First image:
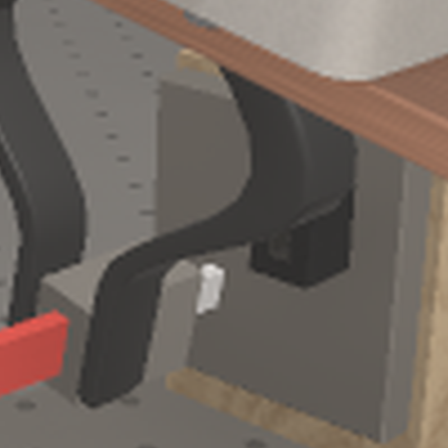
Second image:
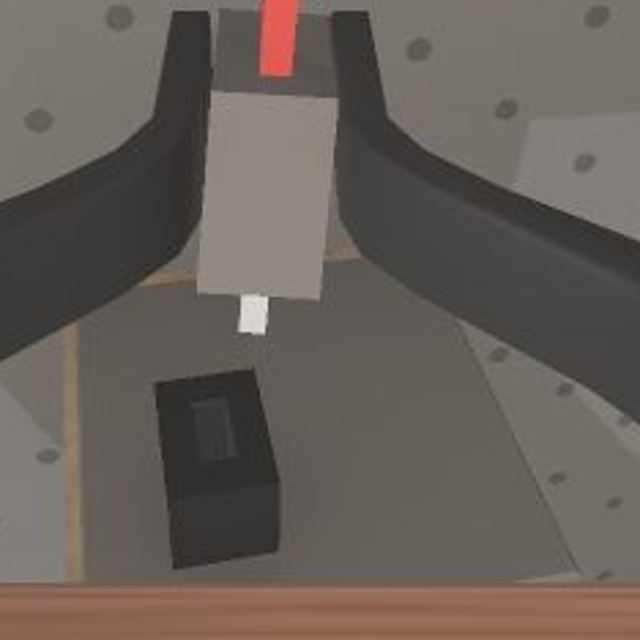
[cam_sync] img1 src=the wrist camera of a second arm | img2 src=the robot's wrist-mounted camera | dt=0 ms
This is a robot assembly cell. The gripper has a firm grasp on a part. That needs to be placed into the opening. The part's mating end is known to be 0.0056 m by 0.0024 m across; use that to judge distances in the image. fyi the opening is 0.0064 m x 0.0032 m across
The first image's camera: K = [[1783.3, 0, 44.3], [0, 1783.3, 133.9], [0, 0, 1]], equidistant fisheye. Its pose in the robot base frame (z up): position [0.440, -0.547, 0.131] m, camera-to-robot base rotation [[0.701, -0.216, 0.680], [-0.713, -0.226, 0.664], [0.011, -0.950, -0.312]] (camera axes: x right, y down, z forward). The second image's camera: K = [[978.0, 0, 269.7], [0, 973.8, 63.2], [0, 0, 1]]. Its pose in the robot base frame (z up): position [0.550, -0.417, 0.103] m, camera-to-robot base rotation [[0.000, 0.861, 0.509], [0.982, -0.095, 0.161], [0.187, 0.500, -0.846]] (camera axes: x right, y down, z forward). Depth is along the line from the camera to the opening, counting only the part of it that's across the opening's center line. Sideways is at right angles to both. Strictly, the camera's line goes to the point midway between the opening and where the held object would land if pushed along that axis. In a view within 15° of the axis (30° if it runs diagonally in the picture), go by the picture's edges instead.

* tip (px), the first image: [215, 284]
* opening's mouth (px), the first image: [279, 235]
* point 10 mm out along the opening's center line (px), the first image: [234, 254]
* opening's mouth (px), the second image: [213, 429]
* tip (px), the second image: [252, 312]
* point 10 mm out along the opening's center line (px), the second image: [210, 354]
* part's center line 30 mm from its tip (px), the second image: [275, 40]
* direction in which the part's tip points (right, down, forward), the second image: [-0.07, 0.87, 0.49]
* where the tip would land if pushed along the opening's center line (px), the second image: [253, 368]
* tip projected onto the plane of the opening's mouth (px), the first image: [249, 269]
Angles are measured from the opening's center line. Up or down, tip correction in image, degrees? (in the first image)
Up 2°
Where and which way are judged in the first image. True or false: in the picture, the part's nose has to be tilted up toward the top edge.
True
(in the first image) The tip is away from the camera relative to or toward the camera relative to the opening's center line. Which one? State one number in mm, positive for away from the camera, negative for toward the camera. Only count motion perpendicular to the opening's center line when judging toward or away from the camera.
7.8
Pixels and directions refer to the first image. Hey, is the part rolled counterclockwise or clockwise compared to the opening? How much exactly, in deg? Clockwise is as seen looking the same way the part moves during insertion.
clockwise, 11°
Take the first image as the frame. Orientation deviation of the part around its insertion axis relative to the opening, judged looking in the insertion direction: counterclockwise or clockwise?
clockwise
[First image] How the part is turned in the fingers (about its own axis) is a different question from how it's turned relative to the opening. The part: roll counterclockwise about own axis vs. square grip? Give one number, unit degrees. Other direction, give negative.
0
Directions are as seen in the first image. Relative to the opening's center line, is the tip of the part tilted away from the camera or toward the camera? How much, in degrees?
toward, 4°
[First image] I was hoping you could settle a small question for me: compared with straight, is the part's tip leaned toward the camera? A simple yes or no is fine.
Yes
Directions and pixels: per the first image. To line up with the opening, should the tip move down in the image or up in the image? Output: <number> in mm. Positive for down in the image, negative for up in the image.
-2.7
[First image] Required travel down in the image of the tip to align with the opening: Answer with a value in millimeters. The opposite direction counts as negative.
-2.7
